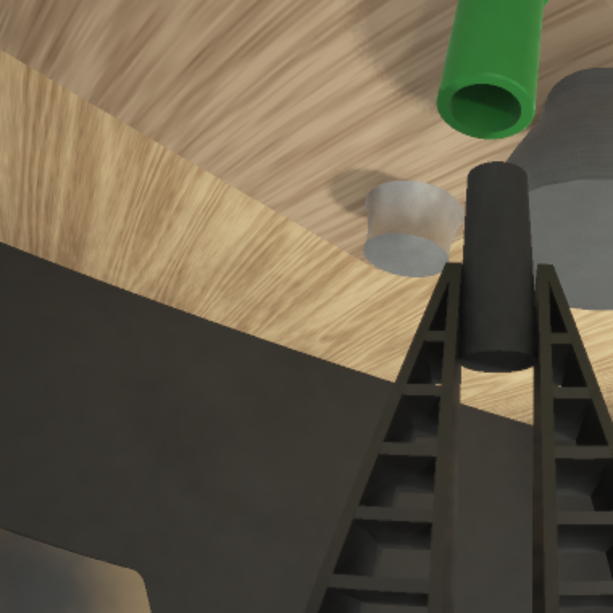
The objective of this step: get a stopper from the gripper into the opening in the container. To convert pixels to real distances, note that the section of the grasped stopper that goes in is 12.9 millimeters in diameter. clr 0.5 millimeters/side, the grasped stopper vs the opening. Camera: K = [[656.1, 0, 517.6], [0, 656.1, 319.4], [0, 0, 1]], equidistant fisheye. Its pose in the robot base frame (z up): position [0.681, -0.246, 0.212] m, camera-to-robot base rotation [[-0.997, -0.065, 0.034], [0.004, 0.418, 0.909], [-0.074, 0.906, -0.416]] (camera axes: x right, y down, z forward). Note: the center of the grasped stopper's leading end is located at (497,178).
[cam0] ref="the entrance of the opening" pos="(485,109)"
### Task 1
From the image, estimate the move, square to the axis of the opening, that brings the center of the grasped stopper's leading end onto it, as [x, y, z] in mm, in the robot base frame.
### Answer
[2.9, -9.9, 0.0]

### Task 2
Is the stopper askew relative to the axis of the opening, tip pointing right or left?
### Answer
Left

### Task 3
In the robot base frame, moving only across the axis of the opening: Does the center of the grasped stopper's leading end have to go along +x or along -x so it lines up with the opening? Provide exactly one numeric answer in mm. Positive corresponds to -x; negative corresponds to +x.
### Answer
-2.9

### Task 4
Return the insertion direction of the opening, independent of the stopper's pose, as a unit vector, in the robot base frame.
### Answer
[0.00, 0.00, -1.00]

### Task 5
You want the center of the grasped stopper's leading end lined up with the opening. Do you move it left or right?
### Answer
Left

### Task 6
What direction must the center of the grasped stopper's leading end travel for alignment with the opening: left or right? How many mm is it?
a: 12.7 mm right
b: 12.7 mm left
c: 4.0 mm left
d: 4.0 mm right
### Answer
c

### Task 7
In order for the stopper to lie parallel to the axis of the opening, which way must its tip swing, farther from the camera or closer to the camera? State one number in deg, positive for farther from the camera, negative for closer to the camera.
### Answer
+4

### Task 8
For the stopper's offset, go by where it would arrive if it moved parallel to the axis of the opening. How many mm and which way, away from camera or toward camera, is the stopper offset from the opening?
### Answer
9.5 mm away from the camera.

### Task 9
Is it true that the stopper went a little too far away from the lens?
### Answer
Yes

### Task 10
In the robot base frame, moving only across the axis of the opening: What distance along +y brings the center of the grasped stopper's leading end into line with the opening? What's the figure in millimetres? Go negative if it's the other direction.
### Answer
-9.9

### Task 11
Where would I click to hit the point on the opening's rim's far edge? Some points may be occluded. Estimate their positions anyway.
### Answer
(482,132)

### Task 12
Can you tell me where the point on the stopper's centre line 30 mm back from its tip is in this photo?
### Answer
(498,322)

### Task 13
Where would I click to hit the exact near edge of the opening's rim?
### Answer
(488,84)

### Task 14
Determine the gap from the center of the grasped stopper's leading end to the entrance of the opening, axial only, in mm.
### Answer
9.2 mm

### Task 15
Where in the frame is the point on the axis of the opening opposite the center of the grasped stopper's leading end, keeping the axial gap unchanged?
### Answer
(480,145)

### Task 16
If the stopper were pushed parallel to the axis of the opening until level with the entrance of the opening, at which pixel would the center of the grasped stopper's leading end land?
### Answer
(501,142)
